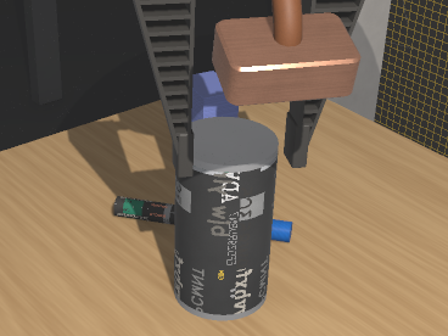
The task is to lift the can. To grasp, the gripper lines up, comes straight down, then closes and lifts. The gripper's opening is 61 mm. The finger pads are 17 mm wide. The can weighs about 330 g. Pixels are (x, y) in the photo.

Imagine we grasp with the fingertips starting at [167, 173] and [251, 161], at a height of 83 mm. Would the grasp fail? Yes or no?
Yes
